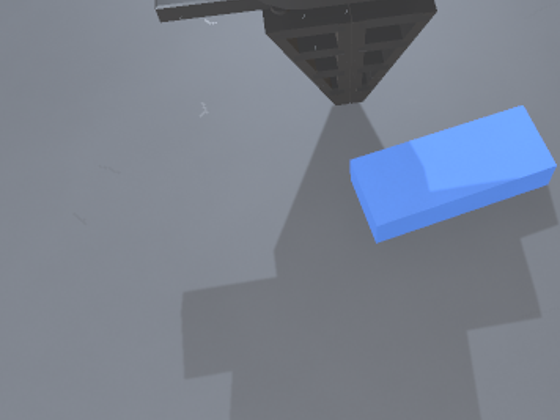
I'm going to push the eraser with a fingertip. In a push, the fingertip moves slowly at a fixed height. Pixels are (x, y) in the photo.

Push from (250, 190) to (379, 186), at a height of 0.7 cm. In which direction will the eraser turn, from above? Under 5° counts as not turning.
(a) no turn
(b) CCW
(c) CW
a
